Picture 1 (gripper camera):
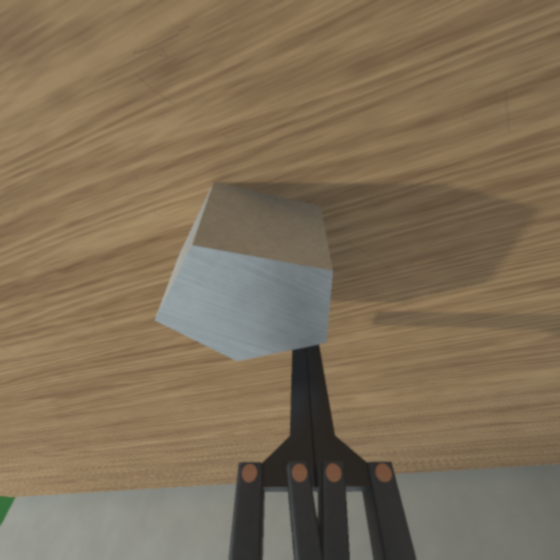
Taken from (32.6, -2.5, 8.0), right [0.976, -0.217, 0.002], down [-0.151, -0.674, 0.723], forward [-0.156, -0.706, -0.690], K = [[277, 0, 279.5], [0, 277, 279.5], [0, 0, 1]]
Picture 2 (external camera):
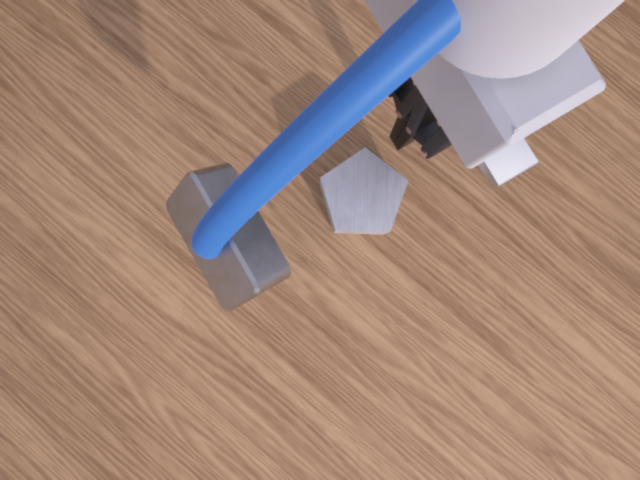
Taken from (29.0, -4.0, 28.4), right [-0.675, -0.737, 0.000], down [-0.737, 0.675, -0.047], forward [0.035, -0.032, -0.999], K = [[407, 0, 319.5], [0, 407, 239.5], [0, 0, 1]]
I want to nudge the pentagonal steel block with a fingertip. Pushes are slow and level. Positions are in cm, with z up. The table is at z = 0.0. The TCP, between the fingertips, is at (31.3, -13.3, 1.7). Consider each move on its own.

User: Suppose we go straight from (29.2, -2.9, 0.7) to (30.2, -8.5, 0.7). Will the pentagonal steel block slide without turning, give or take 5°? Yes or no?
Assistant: Yes

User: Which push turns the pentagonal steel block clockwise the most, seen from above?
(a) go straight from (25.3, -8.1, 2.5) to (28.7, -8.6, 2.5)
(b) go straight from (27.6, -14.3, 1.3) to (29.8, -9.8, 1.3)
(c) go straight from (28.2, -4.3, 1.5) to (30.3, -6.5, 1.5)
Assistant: (c)

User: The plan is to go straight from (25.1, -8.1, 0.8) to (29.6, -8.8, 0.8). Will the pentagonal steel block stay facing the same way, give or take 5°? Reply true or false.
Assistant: true

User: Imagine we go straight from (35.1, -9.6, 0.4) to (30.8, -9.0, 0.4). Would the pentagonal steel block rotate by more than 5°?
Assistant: No

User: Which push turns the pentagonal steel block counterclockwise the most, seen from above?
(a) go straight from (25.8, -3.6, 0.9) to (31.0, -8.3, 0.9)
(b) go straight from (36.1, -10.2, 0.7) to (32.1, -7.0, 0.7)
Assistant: (b)
